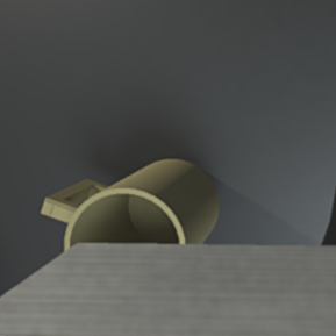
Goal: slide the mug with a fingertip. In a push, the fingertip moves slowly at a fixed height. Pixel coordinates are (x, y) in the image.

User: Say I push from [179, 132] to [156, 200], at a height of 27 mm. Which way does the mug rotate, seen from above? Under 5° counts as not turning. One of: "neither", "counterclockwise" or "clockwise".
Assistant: neither
